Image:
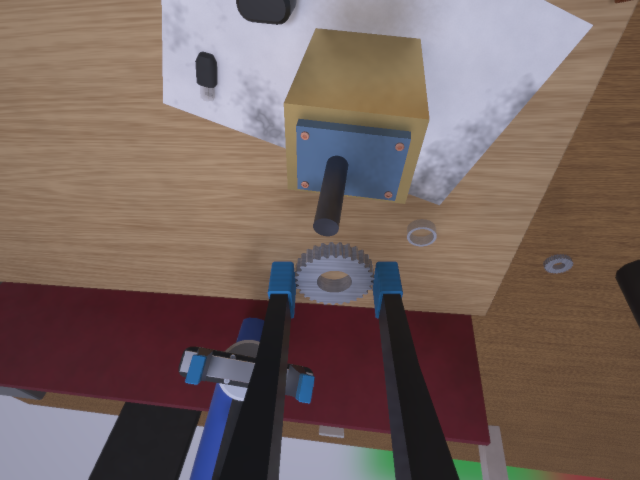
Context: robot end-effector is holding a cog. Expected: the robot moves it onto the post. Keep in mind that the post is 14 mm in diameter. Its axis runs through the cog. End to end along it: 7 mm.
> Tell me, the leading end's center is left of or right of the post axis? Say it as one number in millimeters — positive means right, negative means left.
7.0

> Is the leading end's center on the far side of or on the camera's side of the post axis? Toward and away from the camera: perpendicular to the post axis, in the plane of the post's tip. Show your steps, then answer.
Leading end at [334, 268], post at [325, 227]
Gap along the axis ≈ 40.4 mm
Pushed straight on, it lands at [343, 202]
Its miss has a component of 27.4 px towards the camera
Scale that way ≈ 1.37 px/mm
Offset = 27.4 / 1.37 = 20.0 mm
Answer: Camera's side

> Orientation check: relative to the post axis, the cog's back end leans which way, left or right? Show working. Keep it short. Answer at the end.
Leading end at [334, 268]
10 mm back along its center line: [334, 288]
If it were straight, that would be at [331, 288]
The difference has a component of 3.1 px right
At about 2.52 px/mm, that's 3.1 / 2.52 = 1.2 mm
Its back end leans asin(1.2 / 10) = 7° that way, so its leading end points left
Answer: Right

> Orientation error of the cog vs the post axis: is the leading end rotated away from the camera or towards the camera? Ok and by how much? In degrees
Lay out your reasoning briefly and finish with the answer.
If it were straight, the cog would be seen about 54° from end-on
It's seen about 50° from end-on
Its back end leans 54 - 50 = 4° towards the camera, so its leading end points away from the camera
Answer: Away, 4 degrees

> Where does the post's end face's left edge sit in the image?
[312, 225]

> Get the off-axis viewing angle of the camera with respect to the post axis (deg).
48 degrees

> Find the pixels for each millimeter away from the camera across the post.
1.3

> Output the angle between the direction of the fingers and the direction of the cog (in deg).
0 degrees

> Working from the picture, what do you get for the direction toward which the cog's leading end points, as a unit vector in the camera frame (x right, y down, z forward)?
[0.00, -0.70, 0.71]
